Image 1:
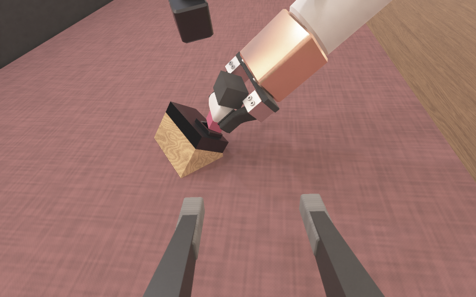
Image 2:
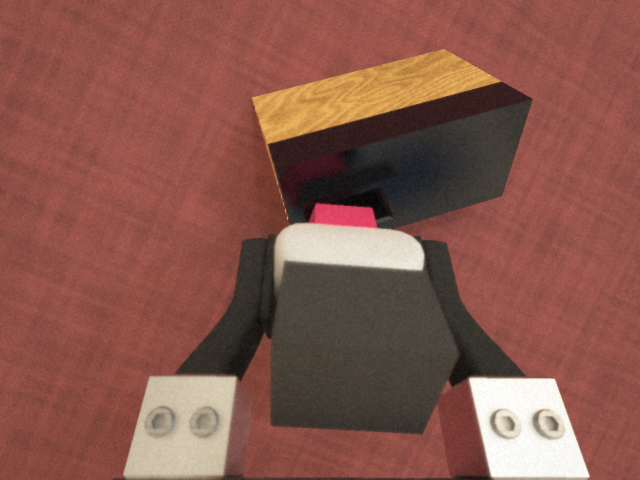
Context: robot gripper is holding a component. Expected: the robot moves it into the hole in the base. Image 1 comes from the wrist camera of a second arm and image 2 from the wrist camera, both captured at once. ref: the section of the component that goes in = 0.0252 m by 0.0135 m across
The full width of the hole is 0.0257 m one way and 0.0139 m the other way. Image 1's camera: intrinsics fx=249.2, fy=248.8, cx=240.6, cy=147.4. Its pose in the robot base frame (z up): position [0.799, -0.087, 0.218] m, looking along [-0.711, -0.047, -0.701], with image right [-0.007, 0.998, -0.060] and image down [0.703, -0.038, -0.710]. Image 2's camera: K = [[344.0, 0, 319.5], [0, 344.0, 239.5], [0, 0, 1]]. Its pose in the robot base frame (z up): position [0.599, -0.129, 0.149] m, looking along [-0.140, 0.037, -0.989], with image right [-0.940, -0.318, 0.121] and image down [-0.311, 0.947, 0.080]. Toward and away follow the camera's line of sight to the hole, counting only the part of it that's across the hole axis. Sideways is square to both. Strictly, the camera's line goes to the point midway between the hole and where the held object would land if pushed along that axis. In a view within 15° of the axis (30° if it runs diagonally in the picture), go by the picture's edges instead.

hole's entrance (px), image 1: (209, 126)
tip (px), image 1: (212, 124)
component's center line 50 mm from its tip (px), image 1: (230, 89)
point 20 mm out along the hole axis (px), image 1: (217, 111)
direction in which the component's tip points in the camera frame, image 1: [-0.44, 0.67, 0.60]
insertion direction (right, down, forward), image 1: [-0.48, 0.82, 0.30]
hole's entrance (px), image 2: (355, 213)
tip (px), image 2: (341, 223)
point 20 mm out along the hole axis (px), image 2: (378, 254)
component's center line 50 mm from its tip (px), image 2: (351, 349)
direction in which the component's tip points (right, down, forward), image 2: [0.01, -0.55, 0.84]
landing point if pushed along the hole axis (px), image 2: (336, 213)
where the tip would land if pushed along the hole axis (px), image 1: (210, 128)
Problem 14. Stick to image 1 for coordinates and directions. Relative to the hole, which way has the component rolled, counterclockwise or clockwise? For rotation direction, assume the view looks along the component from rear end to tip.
clockwise
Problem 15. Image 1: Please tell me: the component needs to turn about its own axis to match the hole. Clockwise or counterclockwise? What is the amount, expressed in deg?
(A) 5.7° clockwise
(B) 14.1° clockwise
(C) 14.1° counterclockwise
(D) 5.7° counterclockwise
C
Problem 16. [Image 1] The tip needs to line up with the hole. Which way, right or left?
left
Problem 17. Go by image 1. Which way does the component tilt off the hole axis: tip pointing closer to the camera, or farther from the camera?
farther
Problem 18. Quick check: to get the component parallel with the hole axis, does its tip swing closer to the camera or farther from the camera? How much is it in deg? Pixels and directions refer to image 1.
closer, 19.6°
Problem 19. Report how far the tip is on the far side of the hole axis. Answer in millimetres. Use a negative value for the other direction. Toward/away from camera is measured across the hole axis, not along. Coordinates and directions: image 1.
-6.3
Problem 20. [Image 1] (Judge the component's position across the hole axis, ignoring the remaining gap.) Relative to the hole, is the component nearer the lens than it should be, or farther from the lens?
Nearer
